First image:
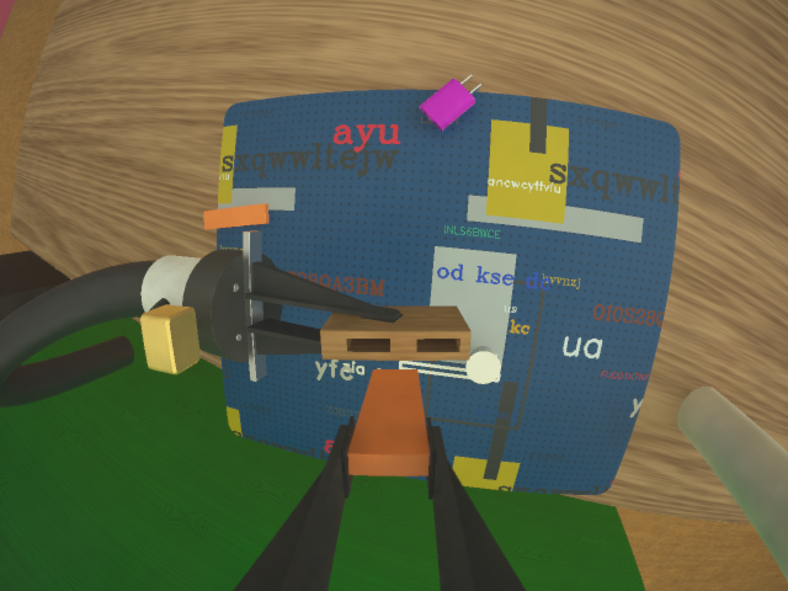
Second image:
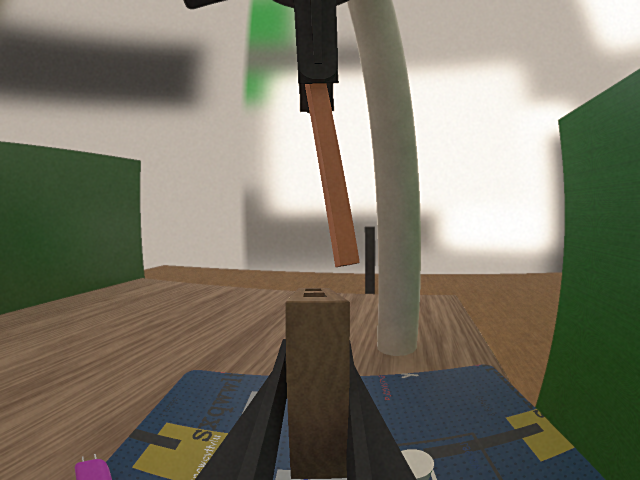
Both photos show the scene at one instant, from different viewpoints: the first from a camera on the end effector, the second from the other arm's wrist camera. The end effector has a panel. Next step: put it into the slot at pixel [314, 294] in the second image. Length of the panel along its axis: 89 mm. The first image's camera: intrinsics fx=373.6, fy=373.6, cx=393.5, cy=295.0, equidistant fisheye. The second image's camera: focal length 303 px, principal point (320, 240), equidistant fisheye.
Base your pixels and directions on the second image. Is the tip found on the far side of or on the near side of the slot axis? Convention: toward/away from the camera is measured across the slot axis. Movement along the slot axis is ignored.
far side
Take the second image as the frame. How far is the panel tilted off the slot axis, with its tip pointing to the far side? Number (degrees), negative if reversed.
1
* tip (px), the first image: (395, 375)
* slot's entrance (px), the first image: (368, 345)
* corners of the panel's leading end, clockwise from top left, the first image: (373, 369), (417, 369), (417, 382), (373, 382)
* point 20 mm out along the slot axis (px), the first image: (364, 360)
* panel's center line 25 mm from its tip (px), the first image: (394, 391)
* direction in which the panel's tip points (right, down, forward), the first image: [0.02, -0.06, 1.00]
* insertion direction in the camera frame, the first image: [0.02, -0.21, 0.98]
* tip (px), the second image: (346, 265)
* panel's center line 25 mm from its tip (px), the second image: (335, 201)
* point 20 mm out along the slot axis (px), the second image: (314, 234)
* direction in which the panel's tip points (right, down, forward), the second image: [0.15, 0.98, -0.11]
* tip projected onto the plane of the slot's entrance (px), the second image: (346, 291)
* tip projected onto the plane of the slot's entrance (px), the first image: (395, 367)
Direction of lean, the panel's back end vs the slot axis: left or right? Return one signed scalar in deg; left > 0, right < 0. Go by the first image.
1
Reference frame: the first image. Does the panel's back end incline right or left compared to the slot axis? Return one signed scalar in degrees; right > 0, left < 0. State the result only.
-1
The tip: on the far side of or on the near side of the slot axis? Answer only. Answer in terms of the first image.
far side
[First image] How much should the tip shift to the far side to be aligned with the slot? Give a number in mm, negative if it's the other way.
-10.2
